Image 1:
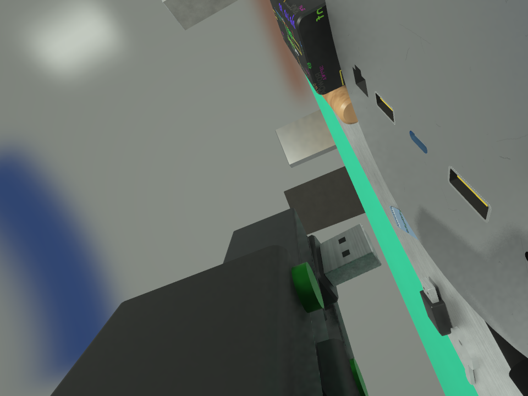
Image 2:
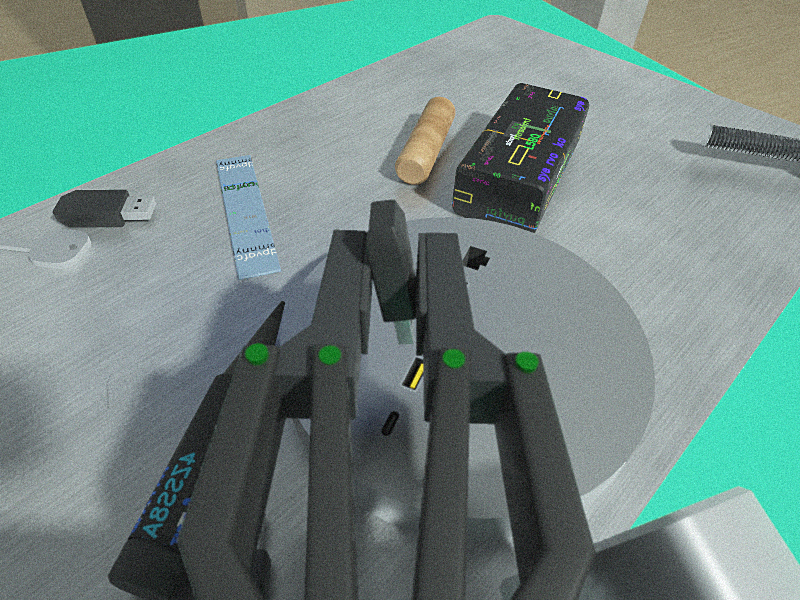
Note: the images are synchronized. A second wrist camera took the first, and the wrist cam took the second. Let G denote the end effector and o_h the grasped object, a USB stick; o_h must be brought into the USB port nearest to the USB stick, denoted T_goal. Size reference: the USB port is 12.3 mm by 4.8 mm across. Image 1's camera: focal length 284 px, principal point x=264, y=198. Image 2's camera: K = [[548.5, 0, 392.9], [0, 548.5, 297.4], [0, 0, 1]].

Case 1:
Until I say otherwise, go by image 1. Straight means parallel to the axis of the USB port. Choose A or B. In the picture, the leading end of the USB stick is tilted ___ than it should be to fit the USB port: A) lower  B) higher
B

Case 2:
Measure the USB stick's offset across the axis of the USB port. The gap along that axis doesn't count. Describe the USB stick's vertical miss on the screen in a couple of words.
Too far down

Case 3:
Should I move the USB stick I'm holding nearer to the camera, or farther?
I should move it nearer.

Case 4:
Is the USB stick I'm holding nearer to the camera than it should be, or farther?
It's farther than it should be.

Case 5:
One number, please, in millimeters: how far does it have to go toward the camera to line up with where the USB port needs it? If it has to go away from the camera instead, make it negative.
+2.3 mm

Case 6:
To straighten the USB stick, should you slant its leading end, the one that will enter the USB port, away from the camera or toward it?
away
